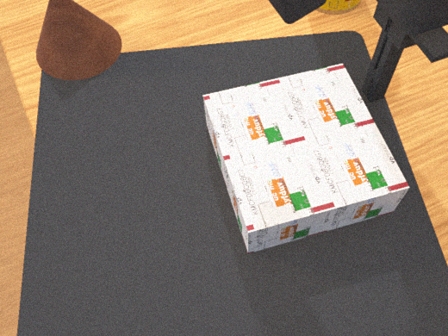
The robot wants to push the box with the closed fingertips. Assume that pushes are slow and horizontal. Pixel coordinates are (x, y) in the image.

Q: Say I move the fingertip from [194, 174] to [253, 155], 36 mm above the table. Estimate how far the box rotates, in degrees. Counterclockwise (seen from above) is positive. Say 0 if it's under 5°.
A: 0
